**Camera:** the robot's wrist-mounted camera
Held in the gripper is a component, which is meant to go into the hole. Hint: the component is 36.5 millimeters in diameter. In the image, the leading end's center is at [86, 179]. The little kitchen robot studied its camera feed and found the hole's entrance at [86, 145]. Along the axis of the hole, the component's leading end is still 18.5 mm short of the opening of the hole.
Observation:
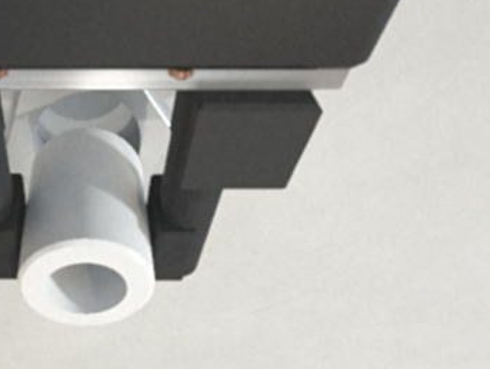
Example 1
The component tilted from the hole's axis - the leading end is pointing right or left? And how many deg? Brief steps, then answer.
Leading end at [86, 179]
30 mm back along its center line: [85, 245]
If it were straight, that would be at [85, 245]
The difference has a component of 0.0 px left
At about 3.45 px/mm, that's 0.0 / 3.45 = 0.0 mm
Its tail end leans asin(0.0 / 30) = 0° that way
So: 0 deg

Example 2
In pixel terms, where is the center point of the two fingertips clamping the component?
[85, 250]

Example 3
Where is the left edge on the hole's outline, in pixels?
[32, 145]

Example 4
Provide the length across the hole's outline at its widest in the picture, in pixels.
108 px

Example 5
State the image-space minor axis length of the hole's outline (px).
97 px

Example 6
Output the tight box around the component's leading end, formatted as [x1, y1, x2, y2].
[31, 128, 141, 220]

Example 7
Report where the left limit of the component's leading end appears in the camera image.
[31, 179]

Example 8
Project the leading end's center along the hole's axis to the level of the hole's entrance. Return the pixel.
[86, 145]

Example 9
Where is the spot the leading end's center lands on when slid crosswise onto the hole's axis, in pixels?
[86, 179]
